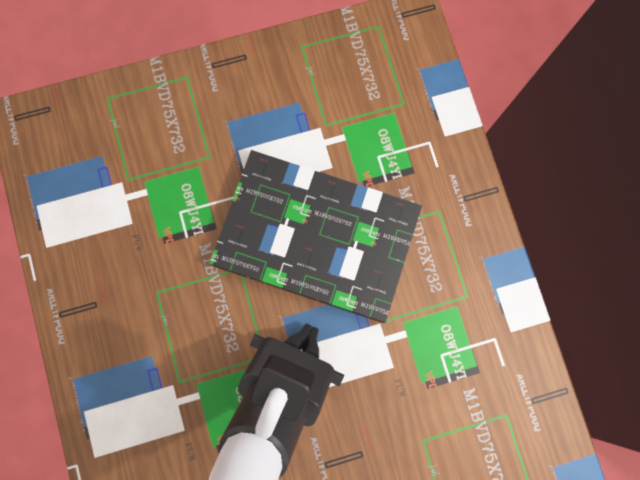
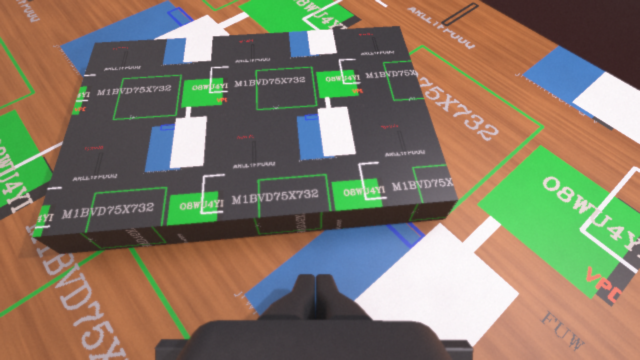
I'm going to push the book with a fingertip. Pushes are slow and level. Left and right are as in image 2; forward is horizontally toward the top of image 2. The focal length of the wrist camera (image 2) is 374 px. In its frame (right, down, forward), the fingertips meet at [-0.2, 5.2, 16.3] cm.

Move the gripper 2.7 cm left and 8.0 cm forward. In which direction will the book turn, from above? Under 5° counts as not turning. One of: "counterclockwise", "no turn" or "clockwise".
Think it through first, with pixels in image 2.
The push goes from [315, 298] to [266, 149].
In image 2, it goes mostly up.
The center of mass is at [254, 123].
The push's line passes through the center of mass.
Pushing up, through the center of mass, slides it with almost no turn.
Answer: no turn
